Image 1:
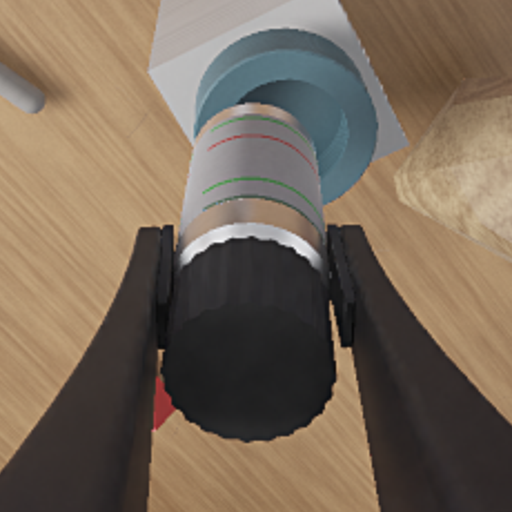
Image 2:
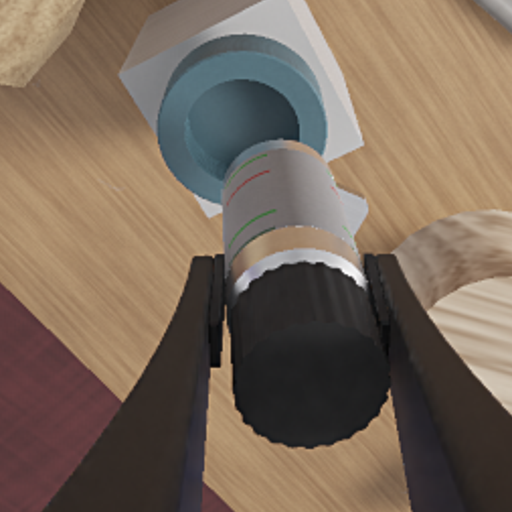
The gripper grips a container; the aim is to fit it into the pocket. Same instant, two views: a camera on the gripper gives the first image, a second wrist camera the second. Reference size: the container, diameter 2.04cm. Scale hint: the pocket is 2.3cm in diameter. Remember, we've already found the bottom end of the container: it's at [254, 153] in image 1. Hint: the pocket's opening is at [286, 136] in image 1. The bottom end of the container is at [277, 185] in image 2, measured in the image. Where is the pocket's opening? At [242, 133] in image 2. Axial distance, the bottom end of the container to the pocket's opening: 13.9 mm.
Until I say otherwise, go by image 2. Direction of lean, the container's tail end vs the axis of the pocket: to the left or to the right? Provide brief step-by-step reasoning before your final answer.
Leading end at [277, 185]
30 mm back along its center line: [295, 286]
If it were straight, that would be at [282, 286]
The difference has a component of 12.8 px to the right
At about 6.86 px/mm, that's 12.8 / 6.86 = 1.9 mm
Its tail end leans asin(1.9 / 30) = 4° that way, so its leading end points to the left
=> Right
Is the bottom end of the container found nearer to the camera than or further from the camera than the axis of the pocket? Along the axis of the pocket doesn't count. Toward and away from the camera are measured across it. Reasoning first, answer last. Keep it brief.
Image 2: leading end at [277, 185], pocket at [242, 133]
Image 1: leading end at [254, 153], pocket at [286, 136]
Let g be the gap along the axis, d the offset away from image 2's camera, and s the offset to the right in image 2
s ≈ 6.7 mm
In image 2 it looks 9.2 mm out along the axis: 0.42 g + 0.91 d - 0.05 s = 9.2
In image 1 it looks 2.0 mm out along the axis: 0.47 g - 0.86 d - 0.17 s = 2.0
Solving: g = 14.0 mm, d = 4.0 mm
=> Further
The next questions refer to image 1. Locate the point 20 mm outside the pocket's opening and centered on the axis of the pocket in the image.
[296, 194]
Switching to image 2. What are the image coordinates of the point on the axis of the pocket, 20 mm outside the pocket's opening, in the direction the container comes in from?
[239, 181]
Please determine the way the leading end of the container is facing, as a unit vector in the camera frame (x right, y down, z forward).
[-0.08, -0.34, 0.94]
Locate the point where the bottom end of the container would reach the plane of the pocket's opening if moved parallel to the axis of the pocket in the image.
[275, 151]
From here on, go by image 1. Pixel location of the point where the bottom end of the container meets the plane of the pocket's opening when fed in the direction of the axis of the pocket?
[250, 116]
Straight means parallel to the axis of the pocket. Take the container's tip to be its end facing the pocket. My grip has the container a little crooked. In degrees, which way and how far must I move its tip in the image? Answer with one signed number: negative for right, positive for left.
4°
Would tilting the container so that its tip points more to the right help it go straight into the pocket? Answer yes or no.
no
